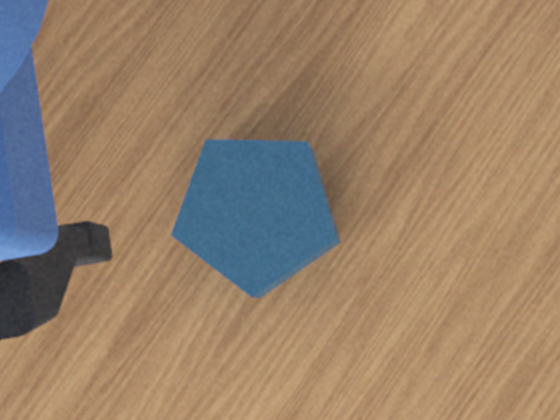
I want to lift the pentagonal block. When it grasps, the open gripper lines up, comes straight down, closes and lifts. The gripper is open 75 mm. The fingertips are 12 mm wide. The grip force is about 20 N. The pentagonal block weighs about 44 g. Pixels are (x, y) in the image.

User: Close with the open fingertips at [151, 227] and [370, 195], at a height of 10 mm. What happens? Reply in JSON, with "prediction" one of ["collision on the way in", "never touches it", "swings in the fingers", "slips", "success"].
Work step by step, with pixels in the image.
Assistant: Way in: clear.
The fingers overlap it by 16 mm from their tips.
Width at the pads: 51 mm
Once gripped, the pads press on it about 5° from head-on.
Weight: about 44 g
Center of mass: [259, 212], 1 mm horizontally from the middle of where it's gripped
The pads can hold that.
Answer: {"prediction": "success"}
